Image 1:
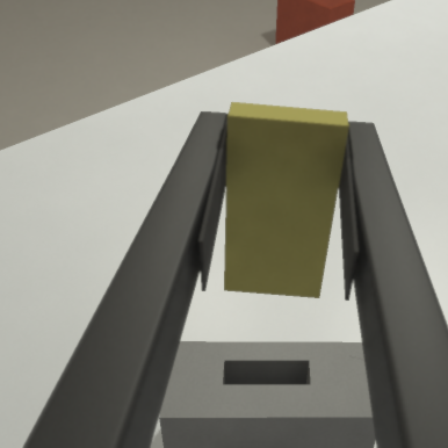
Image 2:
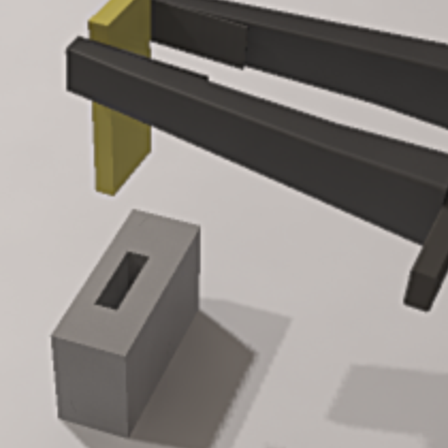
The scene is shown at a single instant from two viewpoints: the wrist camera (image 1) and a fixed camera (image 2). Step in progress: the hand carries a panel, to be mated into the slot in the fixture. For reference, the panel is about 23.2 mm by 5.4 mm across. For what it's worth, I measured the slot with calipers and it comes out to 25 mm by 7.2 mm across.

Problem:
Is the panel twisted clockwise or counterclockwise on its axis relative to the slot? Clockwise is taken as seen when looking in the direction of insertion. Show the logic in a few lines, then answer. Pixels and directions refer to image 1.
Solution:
Across its tip, its midline runs from (225, 282) to (319, 289)
Matched to the slot, that would run from (225, 284) to (319, 287)
So it's rolled about 4° clockwise
So: clockwise
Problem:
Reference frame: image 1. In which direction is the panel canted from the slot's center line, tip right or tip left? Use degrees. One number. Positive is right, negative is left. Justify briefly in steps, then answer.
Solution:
Tip at (272, 286)
50 mm back along its center line: (288, 115)
If it were straight, that would be at (282, 115)
The difference has a component of 6.6 px right
At about 5.14 px/mm, that's 6.6 / 5.14 = 1.3 mm
Its tail end leans asin(1.3 / 50) = 1° that way, so its tip points left
So: -1
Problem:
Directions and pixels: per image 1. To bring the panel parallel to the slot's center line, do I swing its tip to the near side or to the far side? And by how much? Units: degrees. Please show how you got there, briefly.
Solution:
Tip at (272, 286)
50 mm back along its center line: (288, 115)
If it were straight, that would be at (282, 115)
The difference has a component of 1.2 px to the far side
At about 2.8 px/mm, that's 1.2 / 2.8 = 0.4 mm
Its tail end leans asin(0.4 / 50) = 0° that way
So: 0 degrees
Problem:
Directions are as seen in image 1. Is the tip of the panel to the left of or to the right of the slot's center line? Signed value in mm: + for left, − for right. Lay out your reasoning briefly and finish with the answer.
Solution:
Tip at (272, 286), slot at (266, 372)
Gap along the axis ≈ 39.8 mm
Pushed straight in, it lands at (267, 377)
Its miss has a component of 0.6 px right
Scale that way ≈ 3.47 px/mm
Offset = 0.6 / 3.47 = 0.2 mm
So: -0.2
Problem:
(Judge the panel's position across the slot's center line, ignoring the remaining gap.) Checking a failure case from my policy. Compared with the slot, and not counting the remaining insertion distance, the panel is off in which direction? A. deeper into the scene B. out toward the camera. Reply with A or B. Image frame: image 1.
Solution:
B
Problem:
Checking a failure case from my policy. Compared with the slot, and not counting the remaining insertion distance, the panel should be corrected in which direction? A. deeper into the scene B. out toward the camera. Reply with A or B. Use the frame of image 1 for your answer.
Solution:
A
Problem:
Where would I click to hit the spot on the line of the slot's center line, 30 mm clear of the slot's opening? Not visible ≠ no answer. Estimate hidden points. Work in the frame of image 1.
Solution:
(270, 305)
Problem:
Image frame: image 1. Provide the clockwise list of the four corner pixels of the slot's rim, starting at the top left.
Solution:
(224, 360), (309, 360), (310, 384), (222, 384)
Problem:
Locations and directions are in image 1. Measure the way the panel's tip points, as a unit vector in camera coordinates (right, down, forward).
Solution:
[-0.08, 0.84, 0.53]
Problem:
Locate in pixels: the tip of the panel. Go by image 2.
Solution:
(124, 171)
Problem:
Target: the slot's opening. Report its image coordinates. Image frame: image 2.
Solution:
(122, 280)
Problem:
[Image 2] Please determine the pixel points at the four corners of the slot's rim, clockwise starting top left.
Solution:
(127, 251), (149, 256), (117, 310), (93, 304)
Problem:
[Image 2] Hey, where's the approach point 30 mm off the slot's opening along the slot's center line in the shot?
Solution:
(119, 198)
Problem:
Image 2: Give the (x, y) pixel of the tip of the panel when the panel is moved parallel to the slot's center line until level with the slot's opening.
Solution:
(127, 281)
